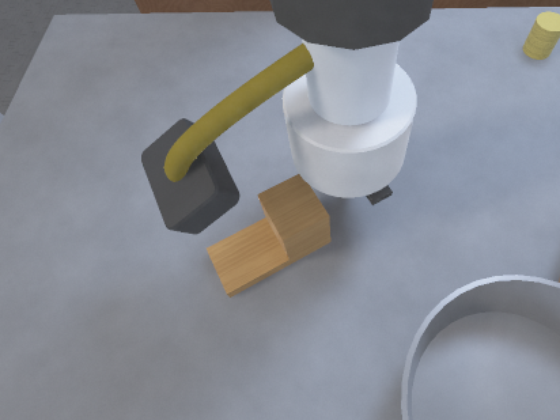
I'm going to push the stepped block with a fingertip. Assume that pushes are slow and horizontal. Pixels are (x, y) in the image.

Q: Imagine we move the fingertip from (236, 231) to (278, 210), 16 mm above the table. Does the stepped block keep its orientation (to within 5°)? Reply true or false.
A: false
